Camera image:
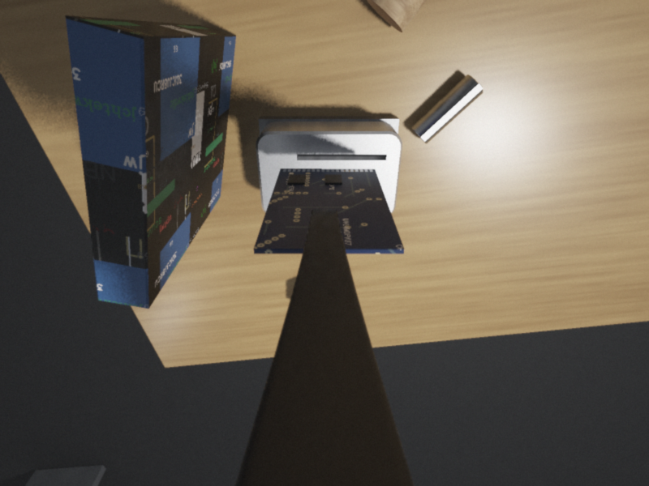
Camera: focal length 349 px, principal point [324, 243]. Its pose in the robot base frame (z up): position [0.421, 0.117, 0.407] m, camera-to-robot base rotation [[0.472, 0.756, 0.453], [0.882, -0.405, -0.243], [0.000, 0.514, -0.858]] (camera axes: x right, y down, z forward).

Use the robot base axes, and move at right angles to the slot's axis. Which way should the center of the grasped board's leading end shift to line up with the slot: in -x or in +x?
+x

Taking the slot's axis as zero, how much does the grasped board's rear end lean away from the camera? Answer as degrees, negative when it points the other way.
0

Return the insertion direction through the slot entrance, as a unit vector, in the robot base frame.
[0.00, 0.00, -1.00]

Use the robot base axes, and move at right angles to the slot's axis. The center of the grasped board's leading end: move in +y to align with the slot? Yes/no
yes

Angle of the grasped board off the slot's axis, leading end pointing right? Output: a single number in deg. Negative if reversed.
0

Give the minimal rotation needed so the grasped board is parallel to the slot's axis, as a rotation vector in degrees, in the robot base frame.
[0, 0, 0]

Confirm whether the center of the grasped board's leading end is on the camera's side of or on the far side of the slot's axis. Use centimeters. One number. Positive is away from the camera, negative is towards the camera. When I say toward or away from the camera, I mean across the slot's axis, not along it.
0.1
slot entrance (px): [341, 157]
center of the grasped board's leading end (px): [327, 170]
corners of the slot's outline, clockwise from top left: [296, 154], [387, 154], [386, 160], [296, 160]
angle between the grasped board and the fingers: 0 degrees
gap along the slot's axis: 1.4 cm
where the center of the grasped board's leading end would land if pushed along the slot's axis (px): [327, 159]
